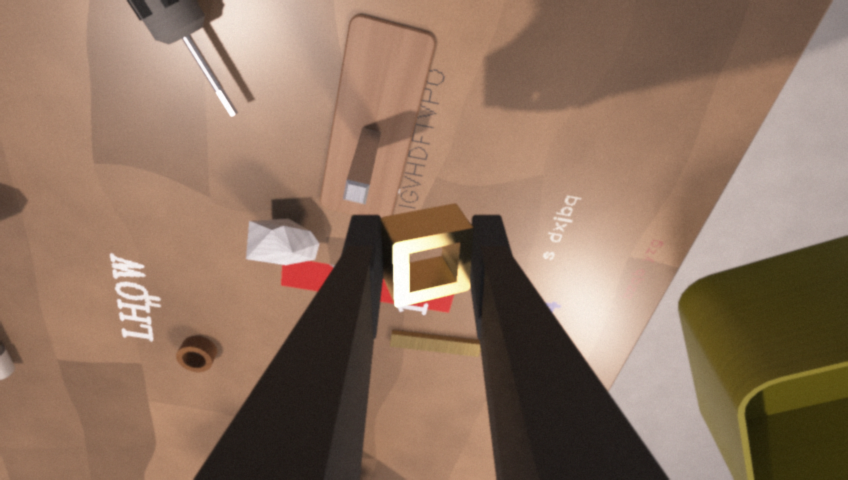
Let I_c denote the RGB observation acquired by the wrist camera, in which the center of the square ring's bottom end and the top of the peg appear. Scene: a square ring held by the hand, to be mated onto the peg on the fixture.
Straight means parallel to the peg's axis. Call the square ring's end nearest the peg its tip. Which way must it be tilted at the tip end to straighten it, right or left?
right
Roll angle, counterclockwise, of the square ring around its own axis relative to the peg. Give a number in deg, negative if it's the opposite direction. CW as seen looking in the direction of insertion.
14.1
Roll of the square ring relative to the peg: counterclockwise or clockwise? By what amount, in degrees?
Counterclockwise, 14.1 degrees
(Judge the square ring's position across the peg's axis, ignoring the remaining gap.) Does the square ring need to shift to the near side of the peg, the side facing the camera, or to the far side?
far
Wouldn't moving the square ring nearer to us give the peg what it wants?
No
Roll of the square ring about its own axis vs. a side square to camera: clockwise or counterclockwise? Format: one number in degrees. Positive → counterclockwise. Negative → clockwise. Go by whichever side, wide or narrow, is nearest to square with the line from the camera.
-22.8
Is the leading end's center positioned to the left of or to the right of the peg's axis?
Right
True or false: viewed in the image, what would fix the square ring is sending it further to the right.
False
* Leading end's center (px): (419, 241)
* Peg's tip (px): (355, 193)
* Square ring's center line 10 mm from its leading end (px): (432, 265)
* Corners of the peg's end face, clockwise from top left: (348, 184), (366, 188), (362, 203), (345, 199)
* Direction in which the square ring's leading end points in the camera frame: [-0.33, -0.58, 0.74]
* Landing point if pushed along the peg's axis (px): (422, 173)
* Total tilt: 20.8 degrees
